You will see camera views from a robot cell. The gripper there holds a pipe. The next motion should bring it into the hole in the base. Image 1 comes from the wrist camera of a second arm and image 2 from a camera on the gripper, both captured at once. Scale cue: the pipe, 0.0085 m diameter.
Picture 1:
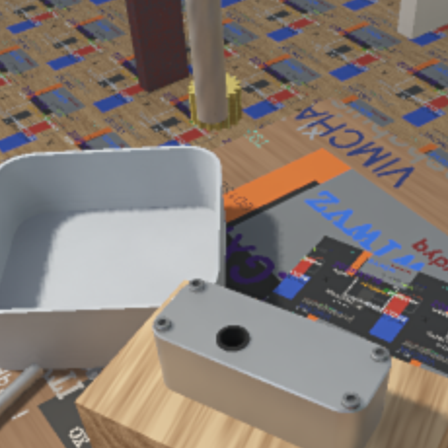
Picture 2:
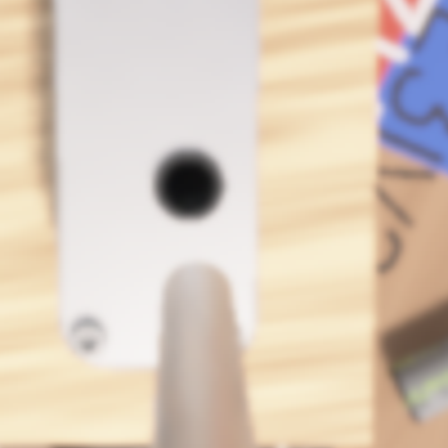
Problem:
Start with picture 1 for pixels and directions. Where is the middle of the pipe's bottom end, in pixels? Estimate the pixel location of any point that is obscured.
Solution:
[212, 115]

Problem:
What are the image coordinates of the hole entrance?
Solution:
[232, 337]

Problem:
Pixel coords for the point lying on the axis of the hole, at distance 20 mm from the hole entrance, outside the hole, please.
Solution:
[229, 297]

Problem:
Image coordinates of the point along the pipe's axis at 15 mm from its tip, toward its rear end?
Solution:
[208, 59]

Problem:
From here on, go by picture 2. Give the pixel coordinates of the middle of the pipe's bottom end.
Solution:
[197, 296]

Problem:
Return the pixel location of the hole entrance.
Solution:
[188, 186]

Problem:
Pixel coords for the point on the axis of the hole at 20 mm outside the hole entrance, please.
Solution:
[189, 204]

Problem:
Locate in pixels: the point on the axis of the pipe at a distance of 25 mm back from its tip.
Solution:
[199, 351]

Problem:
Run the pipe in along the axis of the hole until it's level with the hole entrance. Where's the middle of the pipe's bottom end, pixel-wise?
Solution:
[192, 186]

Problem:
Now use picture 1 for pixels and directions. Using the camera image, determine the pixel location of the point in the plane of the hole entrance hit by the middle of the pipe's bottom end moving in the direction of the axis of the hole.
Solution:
[231, 338]
